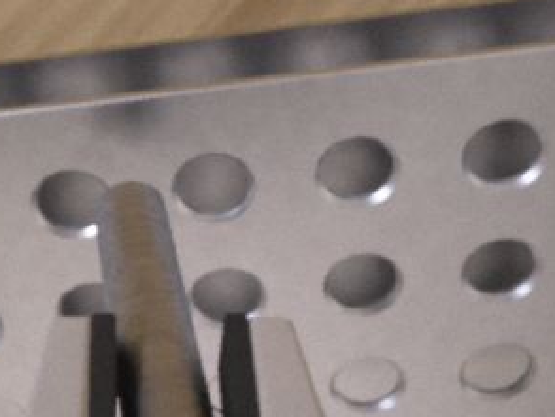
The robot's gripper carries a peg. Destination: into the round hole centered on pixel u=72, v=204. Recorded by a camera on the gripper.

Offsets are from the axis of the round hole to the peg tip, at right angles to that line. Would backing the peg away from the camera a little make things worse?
No

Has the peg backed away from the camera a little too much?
No

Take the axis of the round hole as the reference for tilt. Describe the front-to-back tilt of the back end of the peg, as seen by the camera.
Leaning away from the camera

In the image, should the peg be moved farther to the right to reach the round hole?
No

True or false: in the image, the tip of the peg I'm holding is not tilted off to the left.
False

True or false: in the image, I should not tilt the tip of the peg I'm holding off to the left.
True
